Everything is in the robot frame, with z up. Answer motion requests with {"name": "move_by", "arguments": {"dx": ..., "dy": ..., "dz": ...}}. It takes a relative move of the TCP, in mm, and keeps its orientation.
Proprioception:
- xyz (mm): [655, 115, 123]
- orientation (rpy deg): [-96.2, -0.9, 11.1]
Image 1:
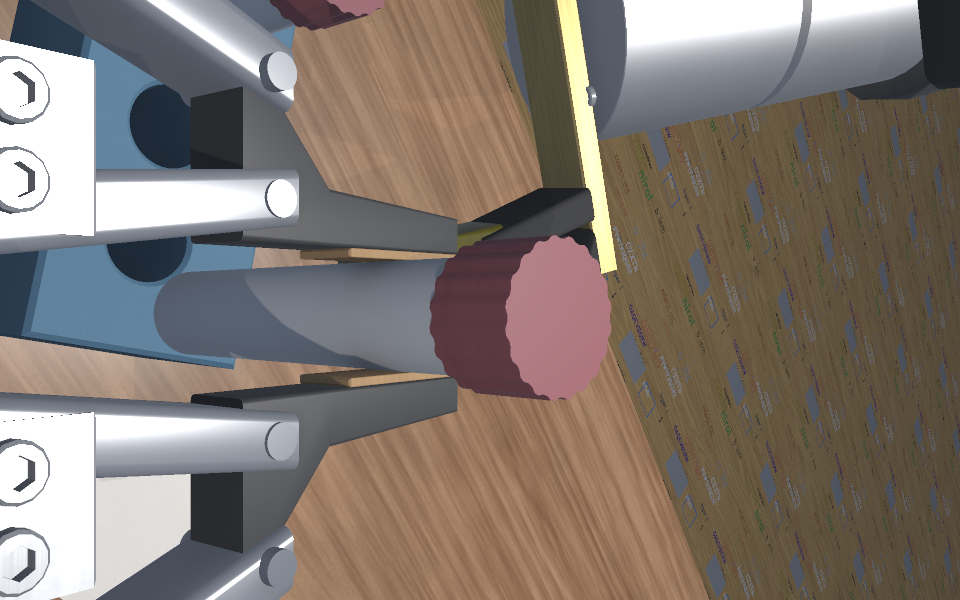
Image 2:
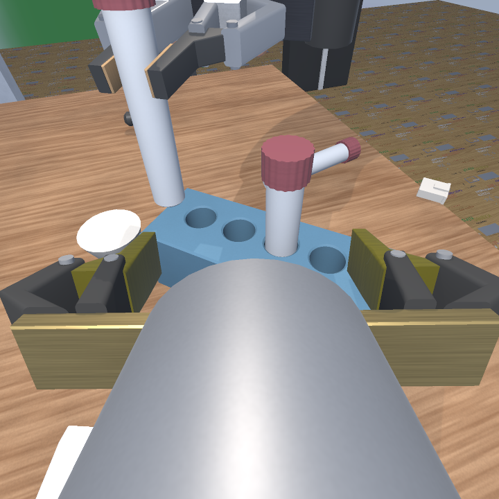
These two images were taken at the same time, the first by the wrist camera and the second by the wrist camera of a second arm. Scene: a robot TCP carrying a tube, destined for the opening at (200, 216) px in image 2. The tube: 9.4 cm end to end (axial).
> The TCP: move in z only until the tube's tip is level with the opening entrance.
{"name": "move_by", "arguments": {"dx": 0, "dy": 0, "dz": -12}}
